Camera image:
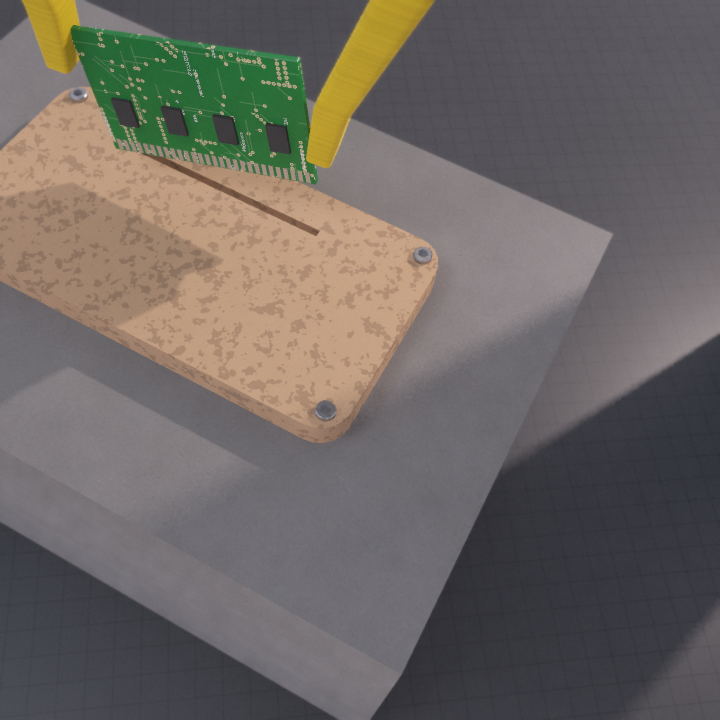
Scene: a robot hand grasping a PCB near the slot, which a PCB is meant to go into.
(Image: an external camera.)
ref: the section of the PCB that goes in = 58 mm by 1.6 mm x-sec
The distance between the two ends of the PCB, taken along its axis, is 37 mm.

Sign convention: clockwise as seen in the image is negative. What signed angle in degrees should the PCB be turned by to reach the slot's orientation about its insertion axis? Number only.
-10

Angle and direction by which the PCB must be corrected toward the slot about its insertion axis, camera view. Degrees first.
10° clockwise

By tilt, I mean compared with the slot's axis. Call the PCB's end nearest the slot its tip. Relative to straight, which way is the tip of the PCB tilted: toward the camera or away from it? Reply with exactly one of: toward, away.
toward

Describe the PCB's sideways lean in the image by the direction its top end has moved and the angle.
Left, 7°

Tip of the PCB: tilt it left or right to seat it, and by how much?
Left by 7°

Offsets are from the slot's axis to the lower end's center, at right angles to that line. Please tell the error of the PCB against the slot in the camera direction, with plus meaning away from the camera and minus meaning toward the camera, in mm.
-2.6 mm

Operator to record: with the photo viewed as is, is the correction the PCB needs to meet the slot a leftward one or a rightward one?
Rightward

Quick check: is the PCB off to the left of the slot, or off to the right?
It's off to the left.

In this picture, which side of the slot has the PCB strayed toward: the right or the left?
It has strayed toward the left.
